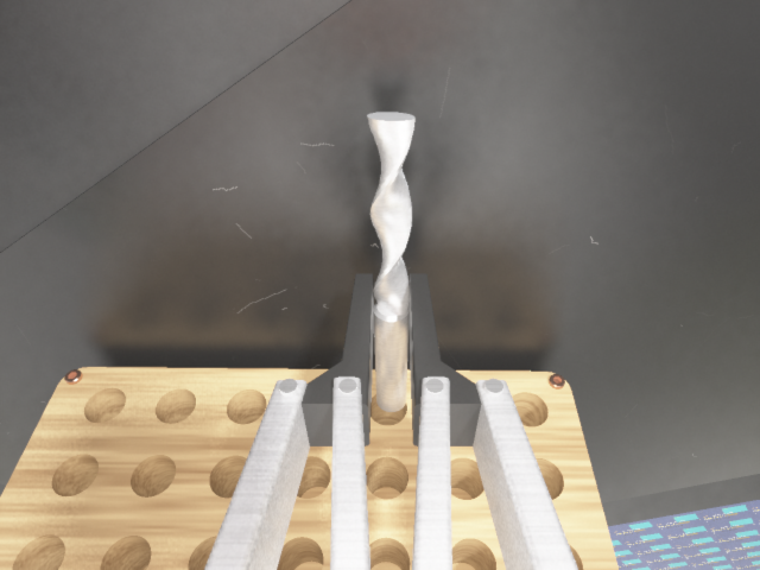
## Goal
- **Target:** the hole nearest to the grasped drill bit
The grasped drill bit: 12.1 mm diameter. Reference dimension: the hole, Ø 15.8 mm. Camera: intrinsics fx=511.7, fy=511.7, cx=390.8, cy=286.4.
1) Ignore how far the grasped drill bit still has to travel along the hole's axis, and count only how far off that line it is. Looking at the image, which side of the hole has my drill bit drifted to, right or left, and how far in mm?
Right, 1.5 mm
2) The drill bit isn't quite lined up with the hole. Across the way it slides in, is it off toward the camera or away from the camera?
away
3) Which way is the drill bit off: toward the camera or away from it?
Away from the camera, 2.6 mm.
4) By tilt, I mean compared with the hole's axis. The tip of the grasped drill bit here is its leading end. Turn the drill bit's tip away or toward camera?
away
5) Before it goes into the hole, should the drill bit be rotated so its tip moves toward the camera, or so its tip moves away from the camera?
It should be rotated so its tip moves away from the camera.
